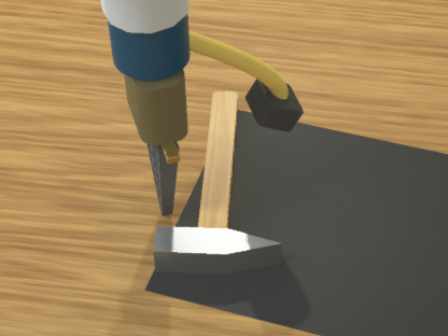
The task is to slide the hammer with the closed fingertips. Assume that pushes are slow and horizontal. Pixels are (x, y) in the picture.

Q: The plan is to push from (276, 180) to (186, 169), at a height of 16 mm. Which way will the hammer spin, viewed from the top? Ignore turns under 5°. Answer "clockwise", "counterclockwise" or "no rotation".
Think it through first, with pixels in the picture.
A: In the picture, it goes mostly left.
The center of mass is at (207, 241).
The push's line passes above the center of mass.
Pushing left, above the center of mass, turns it counterclockwise.
Answer: counterclockwise
